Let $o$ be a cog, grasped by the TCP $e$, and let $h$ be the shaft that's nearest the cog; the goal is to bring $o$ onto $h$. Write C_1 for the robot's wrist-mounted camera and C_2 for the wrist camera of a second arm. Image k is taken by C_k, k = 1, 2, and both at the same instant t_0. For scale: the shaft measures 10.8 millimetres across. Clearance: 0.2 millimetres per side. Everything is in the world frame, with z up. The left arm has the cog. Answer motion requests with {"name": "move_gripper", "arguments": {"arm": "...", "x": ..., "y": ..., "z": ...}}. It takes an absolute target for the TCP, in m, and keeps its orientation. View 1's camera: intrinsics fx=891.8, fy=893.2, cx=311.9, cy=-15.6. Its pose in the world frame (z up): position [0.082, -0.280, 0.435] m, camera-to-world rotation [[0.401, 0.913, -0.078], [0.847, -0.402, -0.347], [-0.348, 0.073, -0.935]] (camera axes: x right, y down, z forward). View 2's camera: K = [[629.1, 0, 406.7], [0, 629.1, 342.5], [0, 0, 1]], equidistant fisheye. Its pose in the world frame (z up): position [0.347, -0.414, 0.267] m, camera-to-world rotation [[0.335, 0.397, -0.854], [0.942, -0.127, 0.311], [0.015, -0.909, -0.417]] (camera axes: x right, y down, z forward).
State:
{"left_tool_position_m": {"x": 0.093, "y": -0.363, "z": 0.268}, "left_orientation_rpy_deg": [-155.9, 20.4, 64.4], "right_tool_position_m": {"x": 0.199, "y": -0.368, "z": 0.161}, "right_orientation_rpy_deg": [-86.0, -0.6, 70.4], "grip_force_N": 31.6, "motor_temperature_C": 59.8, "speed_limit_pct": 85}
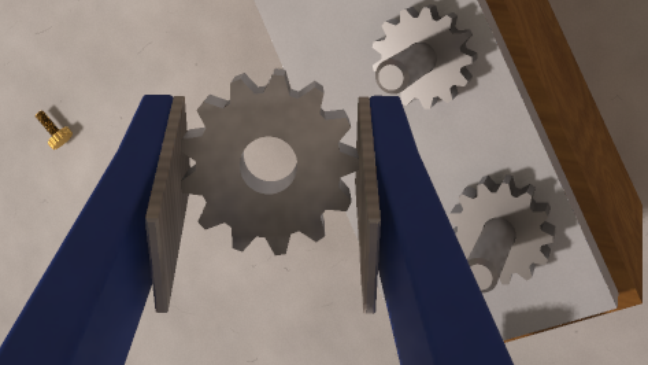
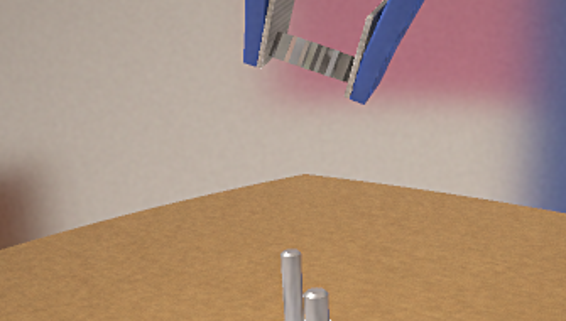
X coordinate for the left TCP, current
0.093 m

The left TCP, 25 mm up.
{"name": "move_gripper", "arguments": {"arm": "left", "x": 0.093, "y": -0.363, "z": 0.293}}
